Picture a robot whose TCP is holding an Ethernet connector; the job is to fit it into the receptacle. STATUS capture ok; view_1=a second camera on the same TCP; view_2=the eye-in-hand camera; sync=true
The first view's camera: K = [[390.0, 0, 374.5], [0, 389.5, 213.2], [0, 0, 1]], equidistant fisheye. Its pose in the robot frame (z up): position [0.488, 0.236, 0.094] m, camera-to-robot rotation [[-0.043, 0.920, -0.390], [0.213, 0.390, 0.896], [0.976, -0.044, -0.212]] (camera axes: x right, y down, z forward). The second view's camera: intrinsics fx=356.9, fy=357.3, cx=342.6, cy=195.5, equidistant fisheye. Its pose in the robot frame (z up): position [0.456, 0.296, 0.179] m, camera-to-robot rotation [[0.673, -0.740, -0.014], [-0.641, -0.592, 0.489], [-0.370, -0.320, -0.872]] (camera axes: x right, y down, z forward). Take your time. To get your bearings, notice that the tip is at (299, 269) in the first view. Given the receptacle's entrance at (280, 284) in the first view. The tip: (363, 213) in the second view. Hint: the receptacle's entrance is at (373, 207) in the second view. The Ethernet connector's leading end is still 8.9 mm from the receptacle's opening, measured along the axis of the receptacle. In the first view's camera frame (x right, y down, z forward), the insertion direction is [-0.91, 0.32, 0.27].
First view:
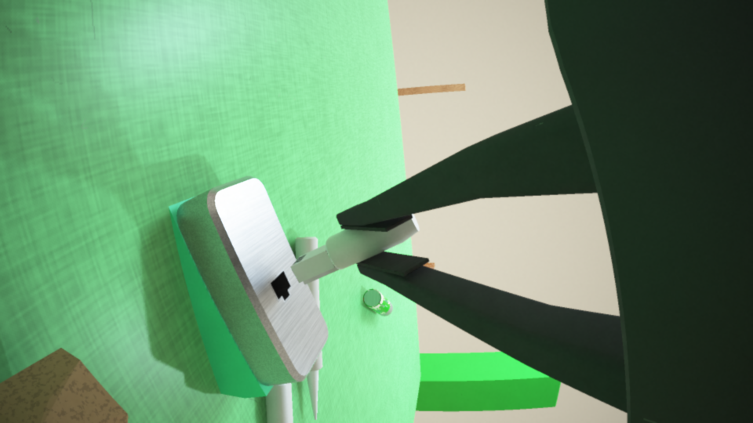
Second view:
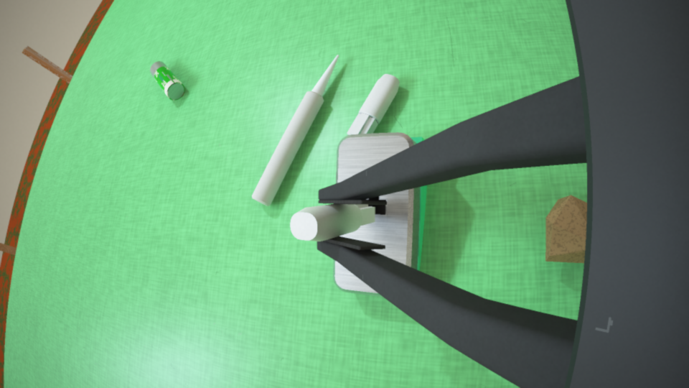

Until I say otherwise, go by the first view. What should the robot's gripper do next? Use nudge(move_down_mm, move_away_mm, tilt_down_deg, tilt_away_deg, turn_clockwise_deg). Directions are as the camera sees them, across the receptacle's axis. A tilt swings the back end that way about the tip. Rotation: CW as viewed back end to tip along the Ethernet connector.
nudge(3.5, -0.9, 6, -4, 0)
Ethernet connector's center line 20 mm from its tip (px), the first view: (346, 247)
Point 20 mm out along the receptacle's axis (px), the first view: (327, 271)
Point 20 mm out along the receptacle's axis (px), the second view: (358, 206)
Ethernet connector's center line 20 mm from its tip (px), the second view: (341, 218)
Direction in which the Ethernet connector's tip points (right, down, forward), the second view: [0.48, -0.05, 0.87]
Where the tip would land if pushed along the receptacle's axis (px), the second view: (369, 213)
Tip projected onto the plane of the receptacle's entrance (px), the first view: (279, 275)
